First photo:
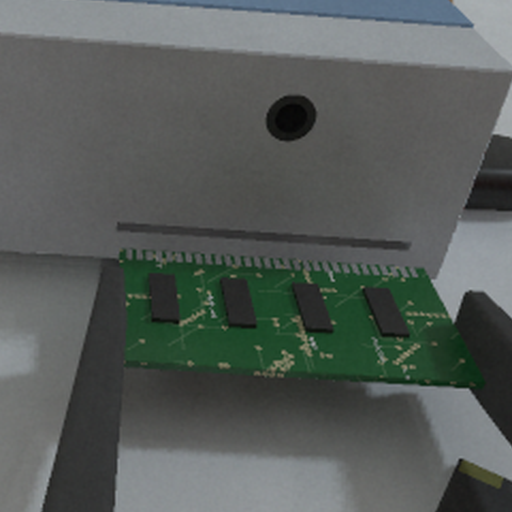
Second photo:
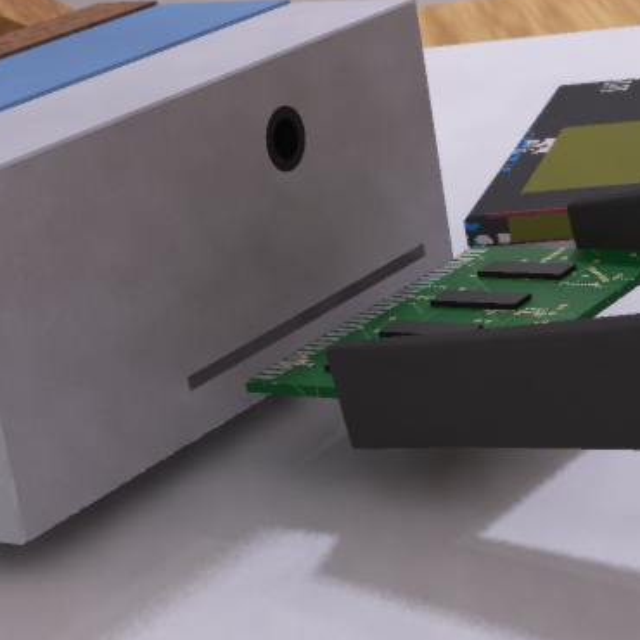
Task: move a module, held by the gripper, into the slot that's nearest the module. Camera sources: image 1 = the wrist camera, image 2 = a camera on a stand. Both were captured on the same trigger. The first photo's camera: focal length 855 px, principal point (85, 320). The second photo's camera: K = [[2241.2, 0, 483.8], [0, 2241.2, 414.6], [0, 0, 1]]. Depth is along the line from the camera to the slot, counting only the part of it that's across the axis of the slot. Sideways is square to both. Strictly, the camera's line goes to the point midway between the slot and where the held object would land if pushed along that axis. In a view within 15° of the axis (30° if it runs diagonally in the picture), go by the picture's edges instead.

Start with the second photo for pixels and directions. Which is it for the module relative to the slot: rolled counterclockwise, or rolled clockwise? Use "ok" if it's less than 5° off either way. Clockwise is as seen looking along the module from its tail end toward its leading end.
ok

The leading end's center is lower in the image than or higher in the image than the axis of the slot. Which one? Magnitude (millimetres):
higher, 0.2 mm

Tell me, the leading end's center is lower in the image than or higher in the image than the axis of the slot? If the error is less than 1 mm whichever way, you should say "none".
none

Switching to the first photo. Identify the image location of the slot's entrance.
(264, 236)

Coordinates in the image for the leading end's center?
(271, 260)

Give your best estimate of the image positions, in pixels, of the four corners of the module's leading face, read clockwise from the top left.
(124, 247), (418, 267), (416, 273), (124, 254)

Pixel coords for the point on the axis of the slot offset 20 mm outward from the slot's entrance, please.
(279, 290)

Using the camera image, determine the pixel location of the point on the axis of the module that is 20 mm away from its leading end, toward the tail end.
(288, 319)

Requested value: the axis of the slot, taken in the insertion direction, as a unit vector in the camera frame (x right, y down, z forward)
[0.02, -0.60, 0.80]

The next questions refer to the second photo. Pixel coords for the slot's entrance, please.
(315, 312)

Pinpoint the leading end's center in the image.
(367, 313)

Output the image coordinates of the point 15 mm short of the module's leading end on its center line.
(452, 317)

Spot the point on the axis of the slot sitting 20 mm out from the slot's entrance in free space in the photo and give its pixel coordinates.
(425, 317)

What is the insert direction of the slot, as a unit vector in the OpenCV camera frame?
[-0.85, -0.06, 0.52]

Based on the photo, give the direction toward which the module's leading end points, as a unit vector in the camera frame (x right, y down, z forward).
[-0.85, -0.06, 0.52]

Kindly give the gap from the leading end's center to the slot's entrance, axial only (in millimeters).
9.6 mm

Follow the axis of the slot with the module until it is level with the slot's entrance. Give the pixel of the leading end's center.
(315, 311)

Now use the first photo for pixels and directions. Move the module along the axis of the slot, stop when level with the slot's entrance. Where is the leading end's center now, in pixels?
(264, 236)

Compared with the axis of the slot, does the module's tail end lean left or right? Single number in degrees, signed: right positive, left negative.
0
